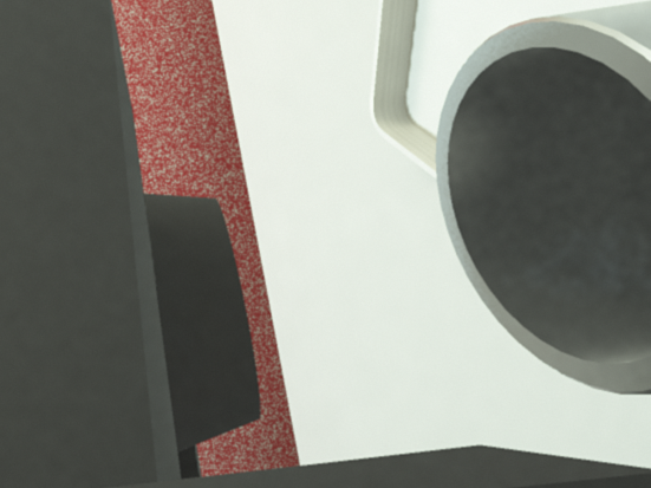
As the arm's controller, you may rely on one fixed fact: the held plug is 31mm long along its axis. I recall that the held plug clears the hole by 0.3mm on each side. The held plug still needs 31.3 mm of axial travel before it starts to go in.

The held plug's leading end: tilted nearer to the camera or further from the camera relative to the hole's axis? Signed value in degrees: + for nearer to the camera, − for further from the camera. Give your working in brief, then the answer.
Leading end at (234, 304)
10 mm back along its center line: (143, 317)
If it were straight, that would be at (144, 319)
The difference has a component of 1.4 px further from the camera
At about 0.91 px/mm, that's 1.4 / 0.91 = 1.5 mm
Its back end leans asin(1.5 / 10) = 9° that way, so its leading end points nearer to the camera
Answer: 9

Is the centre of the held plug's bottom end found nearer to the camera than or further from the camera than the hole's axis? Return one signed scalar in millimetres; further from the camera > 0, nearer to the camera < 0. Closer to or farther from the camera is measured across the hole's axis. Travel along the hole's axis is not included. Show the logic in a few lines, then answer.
Leading end at (234, 304), hole at (546, 202)
Gap along the axis ≈ 31.3 mm
Pushed straight in, it lands at (510, 257)
Its miss has a component of 51.9 px further from the camera
Scale that way ≈ 6.61 px/mm
Offset = 51.9 / 6.61 = 7.9 mm
Answer: 7.9
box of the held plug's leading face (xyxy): [213, 198, 260, 418]
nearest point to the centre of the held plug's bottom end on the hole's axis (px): (242, 252)
